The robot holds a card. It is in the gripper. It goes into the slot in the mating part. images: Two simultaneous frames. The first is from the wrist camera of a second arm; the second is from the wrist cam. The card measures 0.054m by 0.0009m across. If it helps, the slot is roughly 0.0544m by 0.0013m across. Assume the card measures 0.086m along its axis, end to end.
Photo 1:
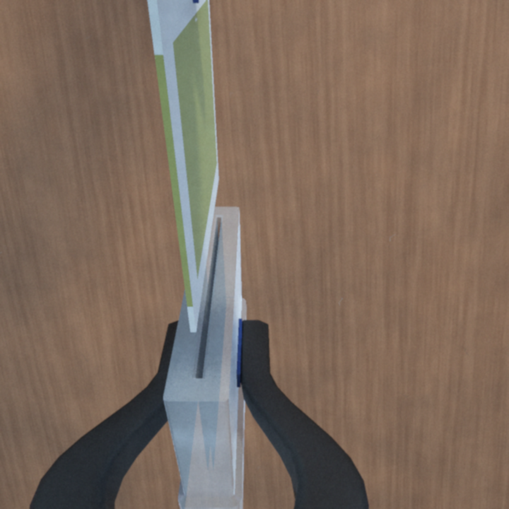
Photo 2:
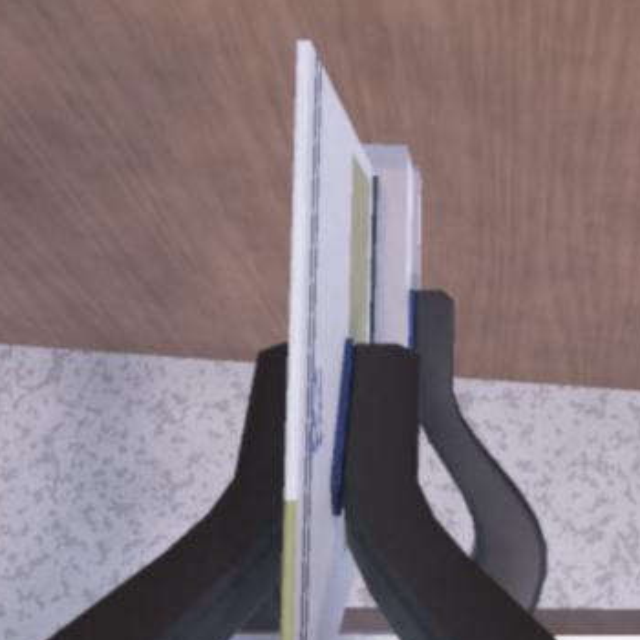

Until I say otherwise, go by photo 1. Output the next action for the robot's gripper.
It's lined up and straight, so push it straight in.
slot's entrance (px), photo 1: (211, 278)
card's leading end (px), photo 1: (208, 238)
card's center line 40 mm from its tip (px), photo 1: (191, 26)
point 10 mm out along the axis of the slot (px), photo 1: (208, 242)
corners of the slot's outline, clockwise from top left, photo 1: (216, 217), (221, 217), (202, 371), (195, 371)
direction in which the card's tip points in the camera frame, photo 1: [0.00, 0.80, 0.60]
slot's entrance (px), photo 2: (370, 344)
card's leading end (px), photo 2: (365, 348)
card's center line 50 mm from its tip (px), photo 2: (336, 374)
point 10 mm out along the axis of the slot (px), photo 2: (366, 347)
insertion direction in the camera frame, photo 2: [-0.02, 0.10, 0.99]
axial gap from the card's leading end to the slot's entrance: 11.2 mm
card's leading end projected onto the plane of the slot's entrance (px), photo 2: (370, 344)
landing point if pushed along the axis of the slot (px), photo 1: (211, 278)
